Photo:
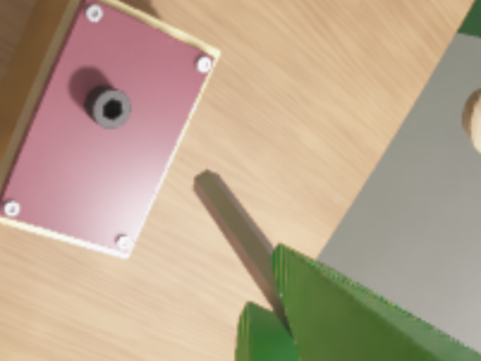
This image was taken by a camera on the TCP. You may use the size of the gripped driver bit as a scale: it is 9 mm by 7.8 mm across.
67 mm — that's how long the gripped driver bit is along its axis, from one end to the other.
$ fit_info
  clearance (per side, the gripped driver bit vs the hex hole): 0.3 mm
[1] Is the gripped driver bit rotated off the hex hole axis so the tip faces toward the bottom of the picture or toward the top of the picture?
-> up
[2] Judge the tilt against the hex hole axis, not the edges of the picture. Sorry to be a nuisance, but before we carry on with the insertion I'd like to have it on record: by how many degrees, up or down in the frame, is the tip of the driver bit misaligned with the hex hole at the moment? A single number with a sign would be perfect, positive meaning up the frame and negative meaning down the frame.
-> +11°
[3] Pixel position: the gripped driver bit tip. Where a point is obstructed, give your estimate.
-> (205, 181)
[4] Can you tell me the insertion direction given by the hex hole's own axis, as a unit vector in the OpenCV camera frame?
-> [-0.40, -0.39, 0.83]
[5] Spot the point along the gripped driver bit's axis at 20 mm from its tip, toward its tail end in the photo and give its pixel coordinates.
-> (231, 217)
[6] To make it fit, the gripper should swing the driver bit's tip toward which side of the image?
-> Left
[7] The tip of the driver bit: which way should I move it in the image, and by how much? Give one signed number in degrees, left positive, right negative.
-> 6°
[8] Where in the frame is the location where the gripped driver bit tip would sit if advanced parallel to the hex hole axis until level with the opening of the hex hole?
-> (106, 117)
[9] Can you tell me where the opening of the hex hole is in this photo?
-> (112, 109)
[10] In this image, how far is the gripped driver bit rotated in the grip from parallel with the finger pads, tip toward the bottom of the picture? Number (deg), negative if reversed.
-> -13
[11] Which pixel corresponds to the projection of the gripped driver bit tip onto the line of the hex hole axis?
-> (213, 170)
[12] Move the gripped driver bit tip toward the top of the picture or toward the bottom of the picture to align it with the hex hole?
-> up
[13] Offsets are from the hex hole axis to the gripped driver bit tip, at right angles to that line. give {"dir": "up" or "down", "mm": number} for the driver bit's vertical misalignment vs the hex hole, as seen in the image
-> {"dir": "down", "mm": 2.9}
